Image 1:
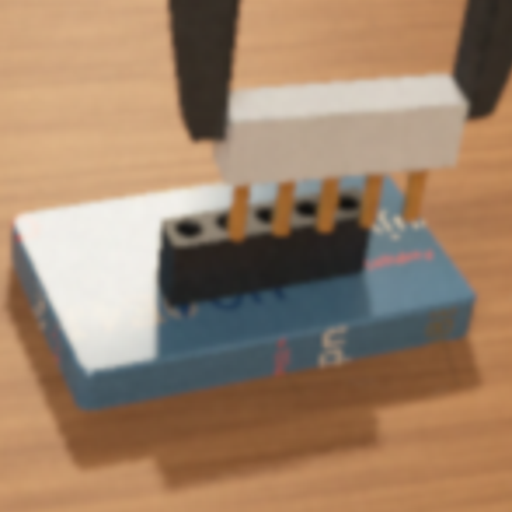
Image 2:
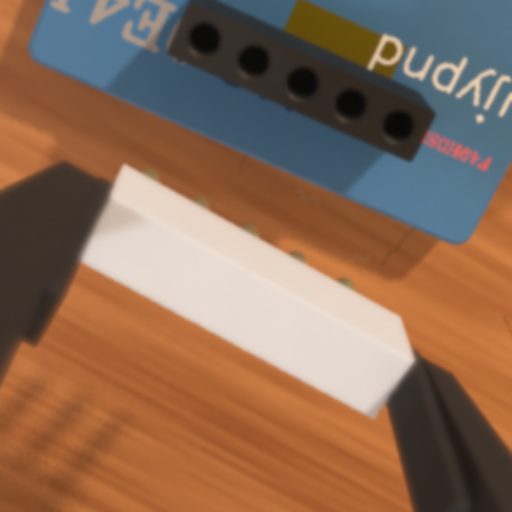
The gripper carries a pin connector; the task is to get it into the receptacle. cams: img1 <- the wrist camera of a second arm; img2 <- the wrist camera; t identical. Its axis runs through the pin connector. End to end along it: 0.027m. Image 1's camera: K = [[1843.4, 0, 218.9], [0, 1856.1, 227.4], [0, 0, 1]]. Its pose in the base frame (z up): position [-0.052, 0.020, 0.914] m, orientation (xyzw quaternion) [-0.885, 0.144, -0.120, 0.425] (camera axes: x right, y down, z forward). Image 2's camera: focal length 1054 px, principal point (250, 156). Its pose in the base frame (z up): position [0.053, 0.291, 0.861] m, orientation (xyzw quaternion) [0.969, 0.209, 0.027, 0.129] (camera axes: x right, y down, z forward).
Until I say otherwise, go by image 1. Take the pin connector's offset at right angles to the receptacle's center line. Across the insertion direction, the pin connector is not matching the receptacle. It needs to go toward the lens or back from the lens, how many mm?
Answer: Back from the lens, 18.2 mm.

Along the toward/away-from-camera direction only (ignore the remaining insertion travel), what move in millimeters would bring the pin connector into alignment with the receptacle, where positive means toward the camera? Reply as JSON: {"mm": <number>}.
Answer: {"mm": -18.2}

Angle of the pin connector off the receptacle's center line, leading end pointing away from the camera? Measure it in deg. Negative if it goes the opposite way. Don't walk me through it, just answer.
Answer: 0

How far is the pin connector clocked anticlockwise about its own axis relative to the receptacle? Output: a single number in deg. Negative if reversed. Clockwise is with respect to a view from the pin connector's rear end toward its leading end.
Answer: -6

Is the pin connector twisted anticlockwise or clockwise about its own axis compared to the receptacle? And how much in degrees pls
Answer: Clockwise, 6°
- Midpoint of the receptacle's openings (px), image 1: (268, 215)
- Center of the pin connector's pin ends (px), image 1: (323, 226)
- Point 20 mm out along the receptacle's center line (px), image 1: (280, 127)
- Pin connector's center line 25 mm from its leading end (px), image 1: (342, 106)
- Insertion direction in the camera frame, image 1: [-0.09, 0.79, 0.61]
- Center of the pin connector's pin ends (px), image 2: (247, 234)
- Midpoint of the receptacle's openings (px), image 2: (302, 83)
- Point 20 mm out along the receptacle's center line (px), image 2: (309, 113)
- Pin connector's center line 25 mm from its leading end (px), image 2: (246, 304)
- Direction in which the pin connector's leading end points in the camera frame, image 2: [0.00, -0.26, 0.97]
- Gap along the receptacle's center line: 13.2 mm
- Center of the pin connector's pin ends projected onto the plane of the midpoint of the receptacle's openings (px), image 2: (247, 206)
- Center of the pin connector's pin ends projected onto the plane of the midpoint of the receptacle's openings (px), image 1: (314, 284)
